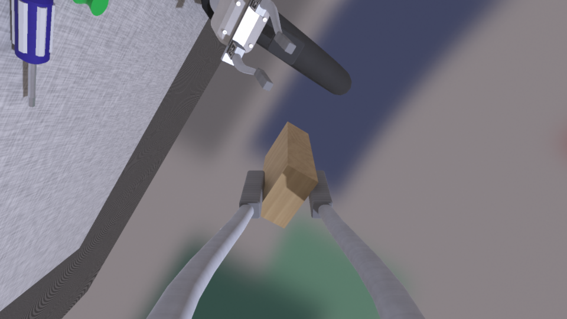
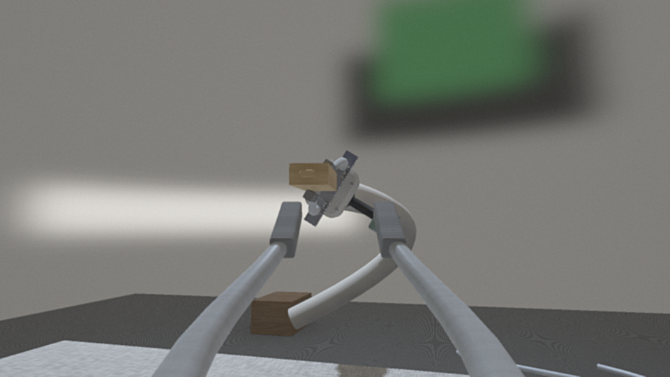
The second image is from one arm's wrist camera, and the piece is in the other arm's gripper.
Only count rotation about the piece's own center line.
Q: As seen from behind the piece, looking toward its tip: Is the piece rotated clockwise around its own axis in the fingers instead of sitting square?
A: Yes

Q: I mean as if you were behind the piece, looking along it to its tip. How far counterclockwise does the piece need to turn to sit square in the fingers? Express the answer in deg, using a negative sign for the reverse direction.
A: 32

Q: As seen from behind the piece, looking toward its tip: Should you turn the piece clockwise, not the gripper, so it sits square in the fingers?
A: No
